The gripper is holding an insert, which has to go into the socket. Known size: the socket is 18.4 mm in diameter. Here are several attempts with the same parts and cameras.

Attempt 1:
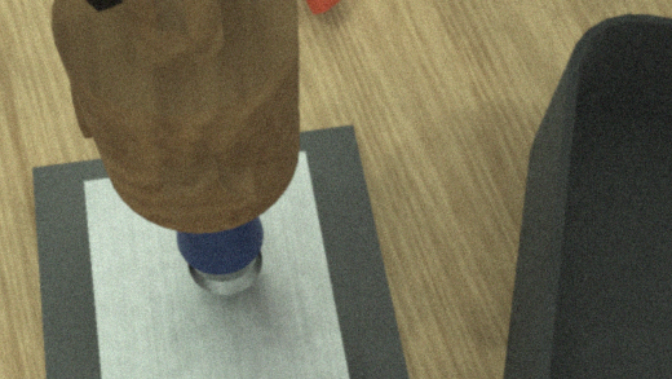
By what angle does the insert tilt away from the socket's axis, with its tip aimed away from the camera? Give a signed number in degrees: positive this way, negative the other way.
0

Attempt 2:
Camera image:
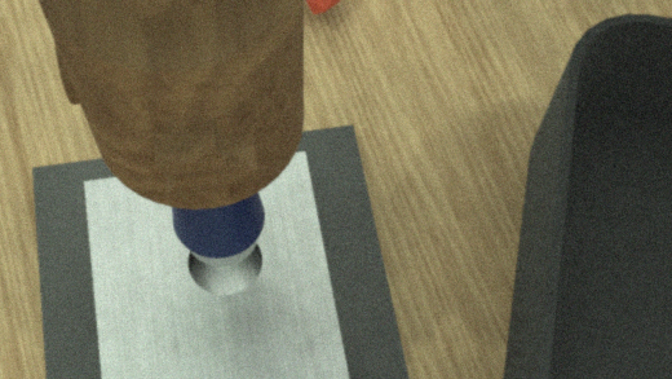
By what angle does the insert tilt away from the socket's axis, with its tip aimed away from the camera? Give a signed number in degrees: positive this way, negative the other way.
0

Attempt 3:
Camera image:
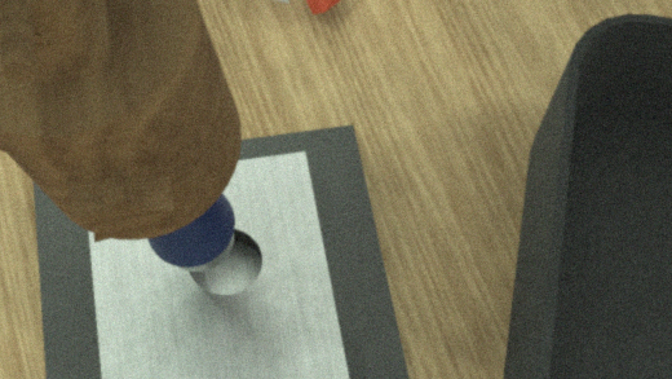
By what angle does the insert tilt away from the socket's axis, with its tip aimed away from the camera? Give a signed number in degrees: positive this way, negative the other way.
3

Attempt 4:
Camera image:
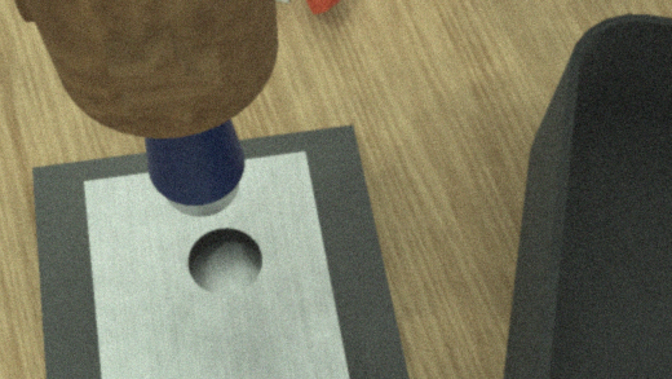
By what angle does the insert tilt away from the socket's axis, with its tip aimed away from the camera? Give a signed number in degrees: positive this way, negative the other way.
0

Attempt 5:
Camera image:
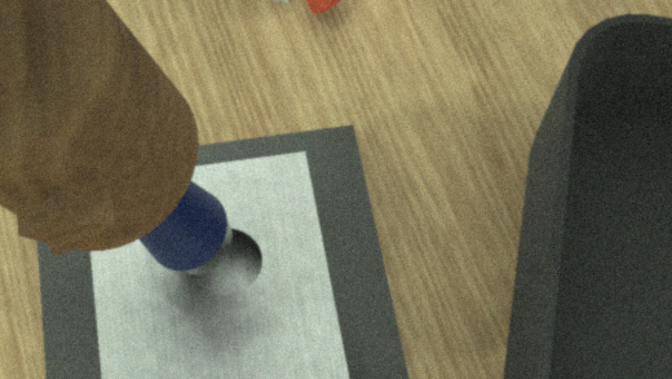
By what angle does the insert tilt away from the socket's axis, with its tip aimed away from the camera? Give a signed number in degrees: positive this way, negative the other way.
2

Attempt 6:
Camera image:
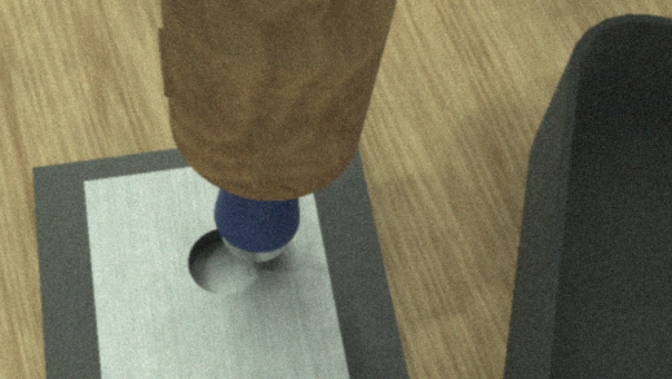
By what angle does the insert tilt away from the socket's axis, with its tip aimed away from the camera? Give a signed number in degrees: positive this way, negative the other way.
-1

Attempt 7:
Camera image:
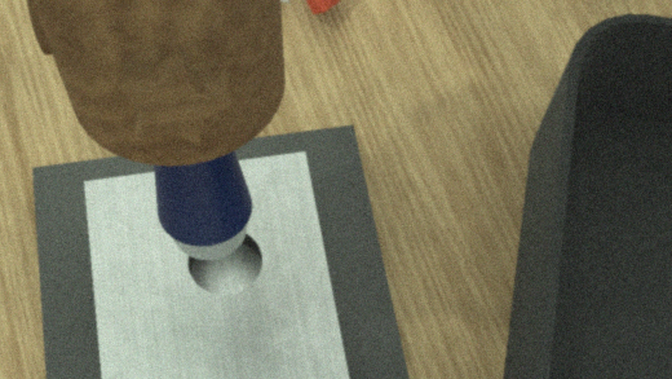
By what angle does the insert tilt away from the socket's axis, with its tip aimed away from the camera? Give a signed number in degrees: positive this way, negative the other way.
-7

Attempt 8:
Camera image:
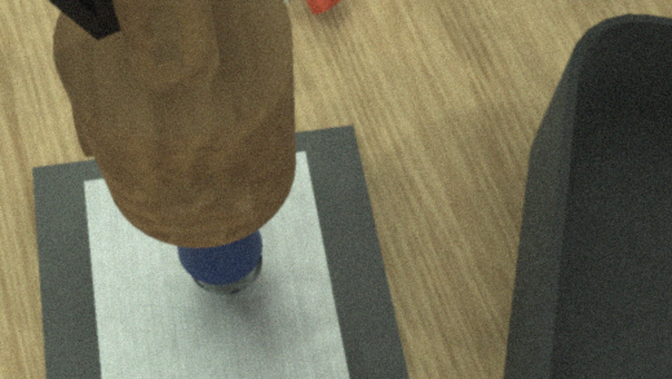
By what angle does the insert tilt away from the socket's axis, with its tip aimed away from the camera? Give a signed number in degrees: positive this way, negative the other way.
0
